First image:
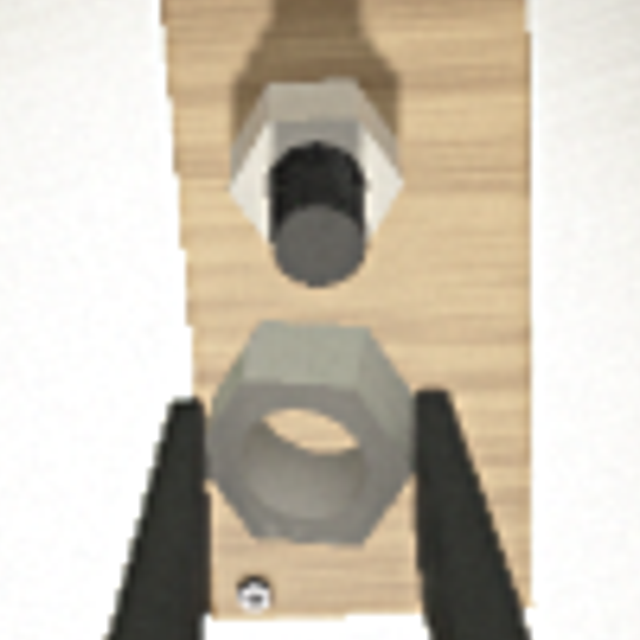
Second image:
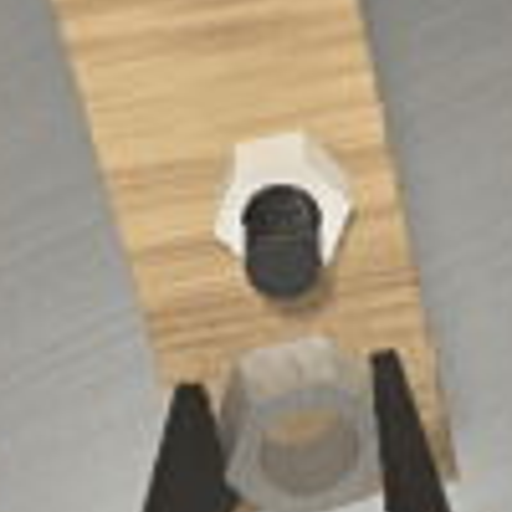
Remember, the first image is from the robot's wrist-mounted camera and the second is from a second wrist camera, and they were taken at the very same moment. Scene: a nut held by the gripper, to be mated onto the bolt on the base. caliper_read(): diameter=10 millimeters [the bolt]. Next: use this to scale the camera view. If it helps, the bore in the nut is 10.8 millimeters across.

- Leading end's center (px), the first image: (318,399)
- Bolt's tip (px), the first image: (319,247)
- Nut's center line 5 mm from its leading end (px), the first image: (309,437)
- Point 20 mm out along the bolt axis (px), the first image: (325,373)
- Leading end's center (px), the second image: (293,401)
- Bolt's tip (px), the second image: (282,268)
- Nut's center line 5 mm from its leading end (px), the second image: (302,431)
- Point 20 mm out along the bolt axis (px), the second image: (285,371)
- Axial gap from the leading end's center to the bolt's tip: 24.5 mm
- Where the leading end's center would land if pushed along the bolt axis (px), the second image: (289,272)
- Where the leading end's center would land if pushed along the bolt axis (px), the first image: (311,241)

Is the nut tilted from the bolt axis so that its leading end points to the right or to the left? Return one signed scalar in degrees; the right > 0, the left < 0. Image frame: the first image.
10

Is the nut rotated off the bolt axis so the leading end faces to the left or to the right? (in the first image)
Right
